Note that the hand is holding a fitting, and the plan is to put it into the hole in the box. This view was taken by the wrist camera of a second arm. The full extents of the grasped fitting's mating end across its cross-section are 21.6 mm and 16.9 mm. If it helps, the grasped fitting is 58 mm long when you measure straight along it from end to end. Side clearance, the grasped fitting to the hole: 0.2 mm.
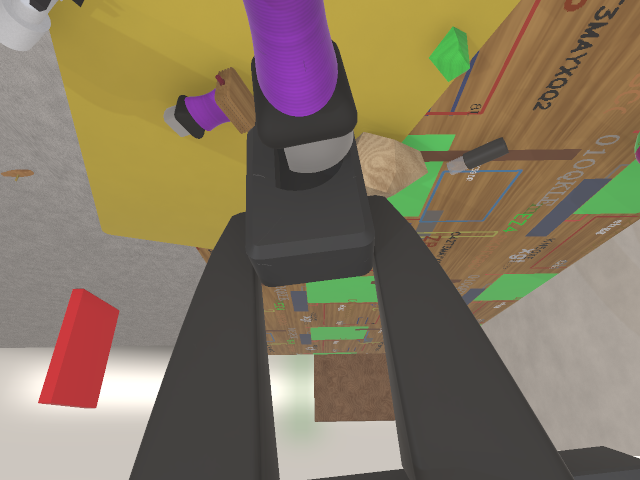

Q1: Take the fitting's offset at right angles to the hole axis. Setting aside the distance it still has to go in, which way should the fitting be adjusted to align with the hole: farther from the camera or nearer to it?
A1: Nearer

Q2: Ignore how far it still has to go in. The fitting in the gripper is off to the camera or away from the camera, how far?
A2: Away from the camera, 3.9 mm.

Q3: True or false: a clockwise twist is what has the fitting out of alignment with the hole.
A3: False

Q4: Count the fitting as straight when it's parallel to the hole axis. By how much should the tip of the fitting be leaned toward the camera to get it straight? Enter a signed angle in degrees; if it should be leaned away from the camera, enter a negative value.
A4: 3°

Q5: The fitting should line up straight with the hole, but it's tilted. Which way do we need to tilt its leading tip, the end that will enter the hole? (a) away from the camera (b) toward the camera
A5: b

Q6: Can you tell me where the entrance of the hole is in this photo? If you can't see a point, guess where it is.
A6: [299, 156]

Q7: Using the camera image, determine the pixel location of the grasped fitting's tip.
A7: [310, 140]

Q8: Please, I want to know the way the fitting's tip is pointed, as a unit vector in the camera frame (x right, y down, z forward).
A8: [0.11, 0.48, 0.87]

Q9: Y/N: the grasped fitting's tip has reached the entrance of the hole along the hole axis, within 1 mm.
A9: Yes

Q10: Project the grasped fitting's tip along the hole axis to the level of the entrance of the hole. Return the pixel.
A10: [310, 143]
